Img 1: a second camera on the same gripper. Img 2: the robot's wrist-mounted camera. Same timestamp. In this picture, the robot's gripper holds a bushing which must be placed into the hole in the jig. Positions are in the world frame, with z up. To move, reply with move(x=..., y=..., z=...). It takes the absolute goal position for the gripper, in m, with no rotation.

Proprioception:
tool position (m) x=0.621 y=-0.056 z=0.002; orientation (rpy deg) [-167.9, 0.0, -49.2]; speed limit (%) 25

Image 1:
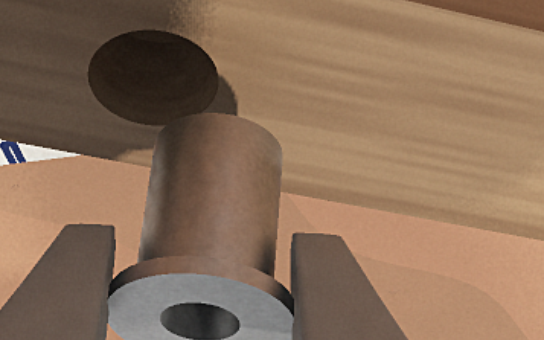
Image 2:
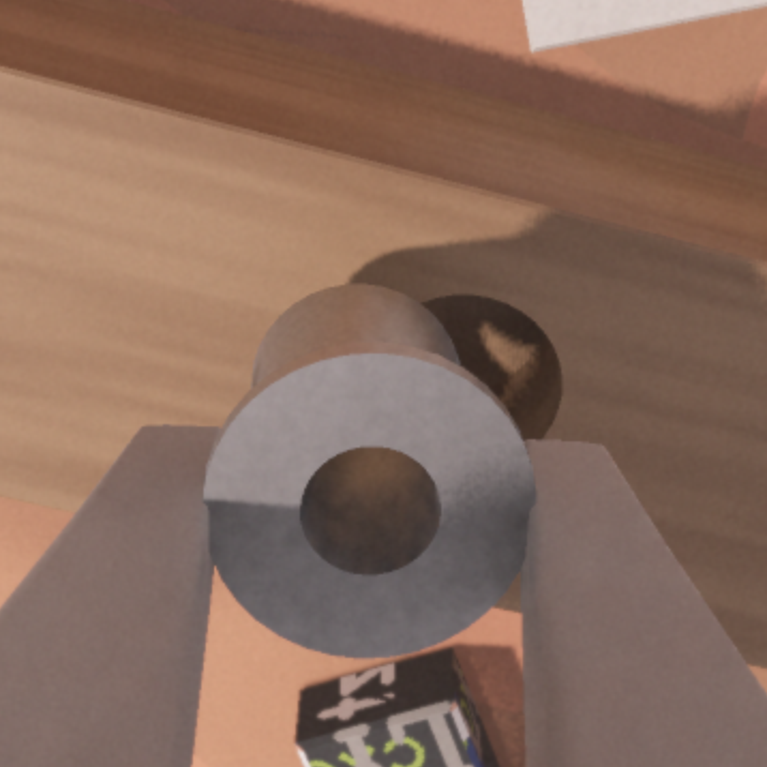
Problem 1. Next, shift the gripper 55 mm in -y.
move(x=0.621, y=-0.111, z=0.002)
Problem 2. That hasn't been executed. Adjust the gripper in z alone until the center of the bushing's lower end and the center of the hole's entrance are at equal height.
move(x=0.621, y=-0.056, z=-0.006)
